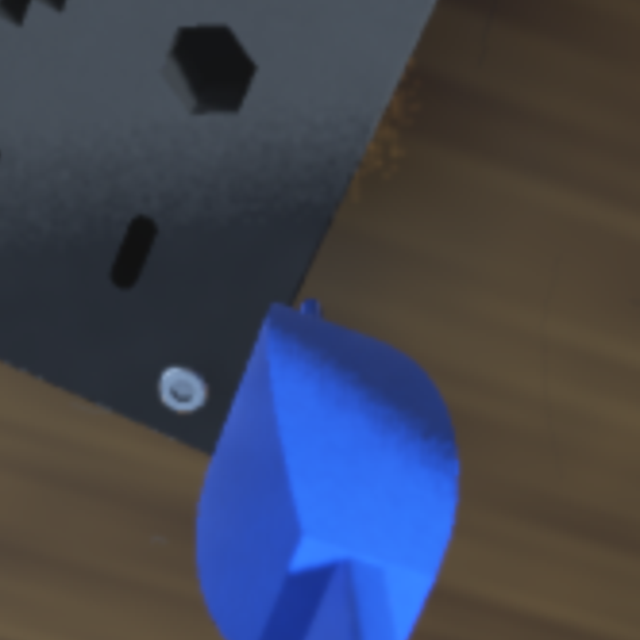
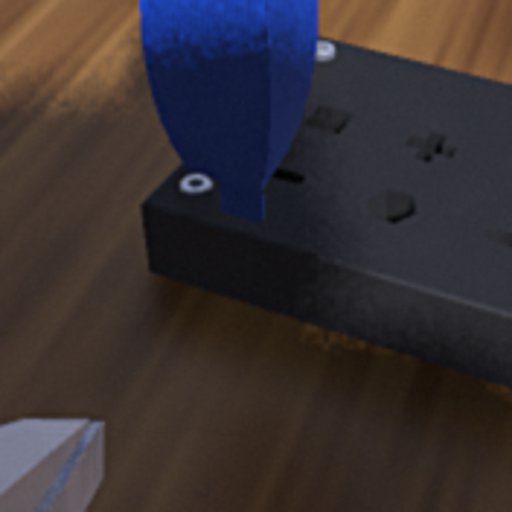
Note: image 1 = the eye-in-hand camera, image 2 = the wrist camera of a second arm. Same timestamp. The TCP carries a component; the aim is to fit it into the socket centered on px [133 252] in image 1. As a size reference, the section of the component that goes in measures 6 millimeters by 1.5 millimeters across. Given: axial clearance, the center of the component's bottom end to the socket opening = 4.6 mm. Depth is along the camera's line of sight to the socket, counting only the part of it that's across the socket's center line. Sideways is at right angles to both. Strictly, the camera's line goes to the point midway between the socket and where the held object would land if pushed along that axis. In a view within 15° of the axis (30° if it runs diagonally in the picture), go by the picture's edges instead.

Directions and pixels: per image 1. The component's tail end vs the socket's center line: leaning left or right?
Right

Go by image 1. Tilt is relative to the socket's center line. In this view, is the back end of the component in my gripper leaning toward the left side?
No

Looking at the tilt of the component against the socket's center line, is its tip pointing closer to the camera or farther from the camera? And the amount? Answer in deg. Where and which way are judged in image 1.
4° farther

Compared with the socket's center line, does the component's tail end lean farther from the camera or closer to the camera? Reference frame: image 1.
Closer
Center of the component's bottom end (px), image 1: (301, 330)
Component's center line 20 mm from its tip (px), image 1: (314, 427)
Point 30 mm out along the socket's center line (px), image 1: (62, 400)
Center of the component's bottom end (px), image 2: (242, 214)
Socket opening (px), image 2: (282, 174)
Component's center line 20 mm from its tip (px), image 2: (236, 97)
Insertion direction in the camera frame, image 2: [-0.05, 0.79, 0.61]
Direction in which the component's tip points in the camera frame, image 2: [-0.09, 0.70, 0.71]
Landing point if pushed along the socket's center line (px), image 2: (244, 240)
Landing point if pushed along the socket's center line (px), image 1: (306, 310)

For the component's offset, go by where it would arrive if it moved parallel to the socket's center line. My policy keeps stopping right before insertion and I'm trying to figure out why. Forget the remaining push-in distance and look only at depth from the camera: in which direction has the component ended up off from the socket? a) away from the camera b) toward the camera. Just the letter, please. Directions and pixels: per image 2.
b

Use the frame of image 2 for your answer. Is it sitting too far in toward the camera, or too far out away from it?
Too far in toward the camera
